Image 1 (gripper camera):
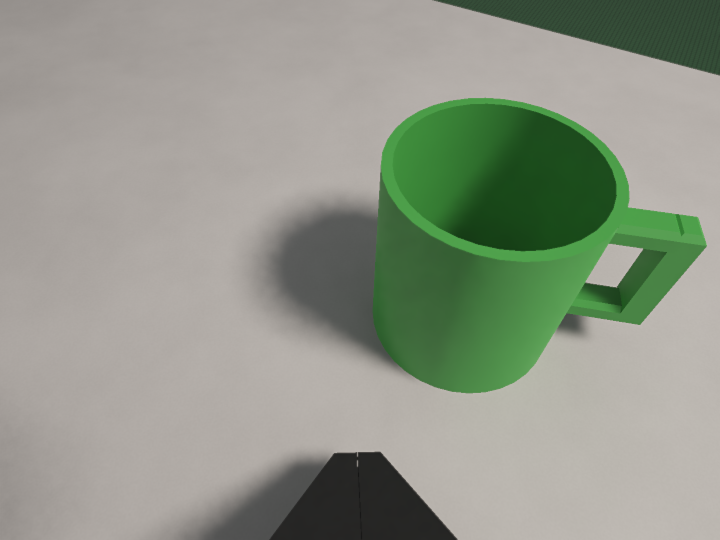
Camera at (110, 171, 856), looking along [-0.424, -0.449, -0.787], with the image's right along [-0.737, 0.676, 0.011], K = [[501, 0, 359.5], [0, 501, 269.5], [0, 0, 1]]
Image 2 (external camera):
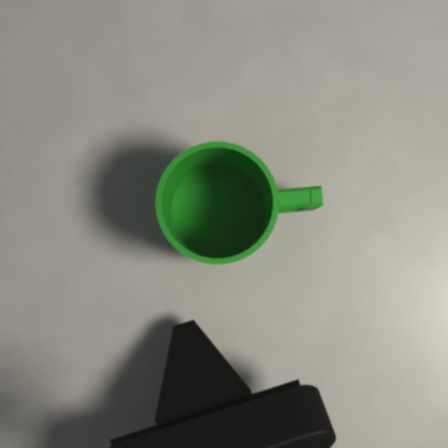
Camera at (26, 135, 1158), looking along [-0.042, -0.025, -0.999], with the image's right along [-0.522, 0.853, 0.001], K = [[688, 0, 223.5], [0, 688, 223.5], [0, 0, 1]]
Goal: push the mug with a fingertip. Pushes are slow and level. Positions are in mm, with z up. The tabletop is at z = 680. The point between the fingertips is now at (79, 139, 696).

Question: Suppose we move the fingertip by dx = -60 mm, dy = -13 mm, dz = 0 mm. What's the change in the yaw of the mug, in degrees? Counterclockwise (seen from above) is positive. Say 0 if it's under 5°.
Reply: 0
